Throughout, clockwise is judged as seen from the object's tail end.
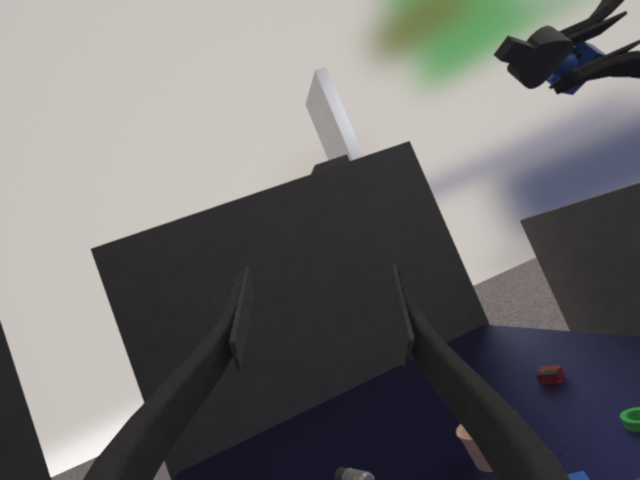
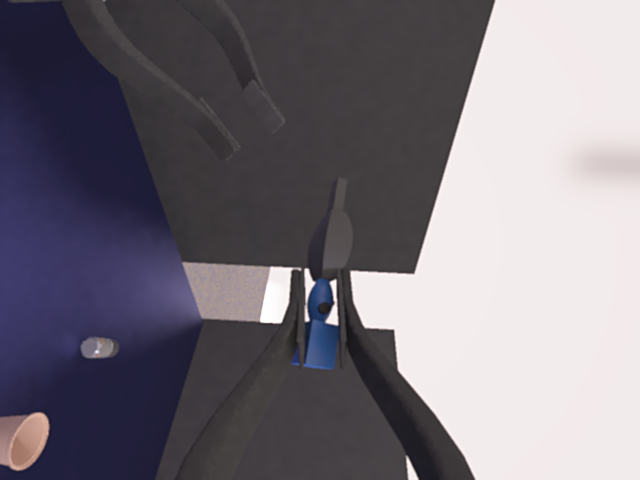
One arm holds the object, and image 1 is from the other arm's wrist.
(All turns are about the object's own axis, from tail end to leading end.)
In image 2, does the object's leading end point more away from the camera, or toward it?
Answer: Away

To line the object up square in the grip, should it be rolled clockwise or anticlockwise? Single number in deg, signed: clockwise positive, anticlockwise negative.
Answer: -21
